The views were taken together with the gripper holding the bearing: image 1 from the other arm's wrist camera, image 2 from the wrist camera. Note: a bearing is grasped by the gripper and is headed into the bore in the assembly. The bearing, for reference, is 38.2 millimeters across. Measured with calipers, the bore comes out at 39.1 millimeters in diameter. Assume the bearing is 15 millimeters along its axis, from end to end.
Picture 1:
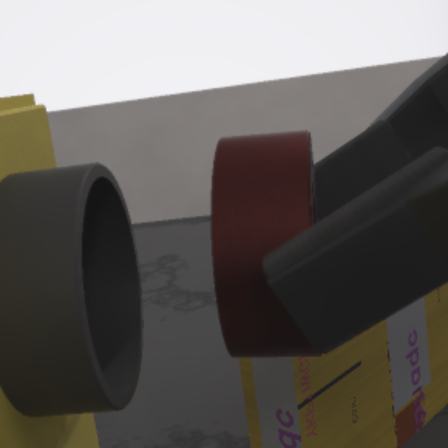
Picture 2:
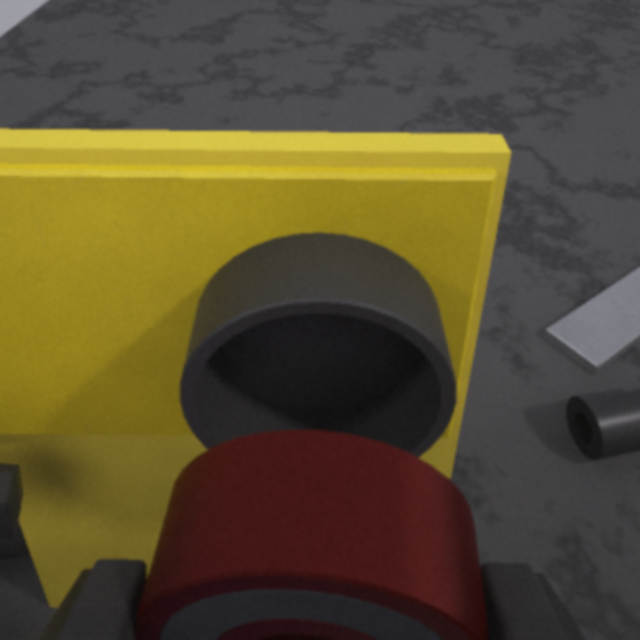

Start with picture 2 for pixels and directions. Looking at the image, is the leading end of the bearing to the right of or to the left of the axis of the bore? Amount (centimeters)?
0.01 cm right
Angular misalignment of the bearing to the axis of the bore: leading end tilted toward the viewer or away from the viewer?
toward
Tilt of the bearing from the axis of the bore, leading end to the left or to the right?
right
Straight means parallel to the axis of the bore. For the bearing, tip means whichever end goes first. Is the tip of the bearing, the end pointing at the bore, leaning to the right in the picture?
Yes
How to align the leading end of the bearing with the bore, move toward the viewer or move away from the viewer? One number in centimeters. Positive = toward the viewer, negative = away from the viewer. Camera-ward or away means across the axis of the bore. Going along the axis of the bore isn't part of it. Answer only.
-0.45
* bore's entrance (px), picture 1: (115, 283)
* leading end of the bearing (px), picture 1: (230, 246)
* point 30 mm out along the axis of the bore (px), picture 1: (282, 266)
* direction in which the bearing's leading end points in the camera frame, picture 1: [-0.98, 0.06, 0.21]
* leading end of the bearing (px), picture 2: (319, 524)
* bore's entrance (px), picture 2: (318, 404)
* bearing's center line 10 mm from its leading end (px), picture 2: (312, 614)
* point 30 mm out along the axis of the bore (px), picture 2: (319, 618)
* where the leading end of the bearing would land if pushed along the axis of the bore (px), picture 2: (318, 384)
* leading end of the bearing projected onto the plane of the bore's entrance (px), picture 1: (111, 259)
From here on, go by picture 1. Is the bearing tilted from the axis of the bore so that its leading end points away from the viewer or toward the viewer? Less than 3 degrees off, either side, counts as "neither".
away
